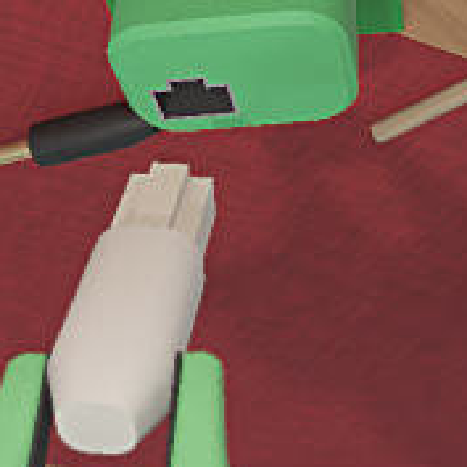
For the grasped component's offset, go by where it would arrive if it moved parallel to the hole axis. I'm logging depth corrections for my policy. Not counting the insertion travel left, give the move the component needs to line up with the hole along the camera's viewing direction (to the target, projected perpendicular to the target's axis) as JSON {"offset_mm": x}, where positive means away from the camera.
{"offset_mm": 5.4}
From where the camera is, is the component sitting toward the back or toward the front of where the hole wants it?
front
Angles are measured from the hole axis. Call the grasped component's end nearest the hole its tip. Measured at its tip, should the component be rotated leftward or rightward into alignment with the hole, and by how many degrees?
Leftward, 7.8°
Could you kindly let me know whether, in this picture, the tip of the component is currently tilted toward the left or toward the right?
The tip is tilted toward the right.
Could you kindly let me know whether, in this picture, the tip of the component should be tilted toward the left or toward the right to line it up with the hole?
The tip should be tilted toward the left.
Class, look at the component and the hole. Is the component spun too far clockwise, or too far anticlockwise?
clockwise
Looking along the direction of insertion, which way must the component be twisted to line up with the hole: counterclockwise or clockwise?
counterclockwise
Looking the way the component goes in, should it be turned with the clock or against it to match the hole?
Against it
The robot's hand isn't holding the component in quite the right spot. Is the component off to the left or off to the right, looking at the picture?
It's off to the left.
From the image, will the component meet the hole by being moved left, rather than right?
No
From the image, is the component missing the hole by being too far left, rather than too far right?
Yes
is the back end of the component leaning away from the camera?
no
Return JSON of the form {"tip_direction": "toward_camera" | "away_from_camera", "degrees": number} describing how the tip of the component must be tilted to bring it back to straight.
{"tip_direction": "toward_camera", "degrees": 17.5}
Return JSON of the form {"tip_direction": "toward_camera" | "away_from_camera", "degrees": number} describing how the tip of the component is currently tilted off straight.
{"tip_direction": "away_from_camera", "degrees": 17.5}
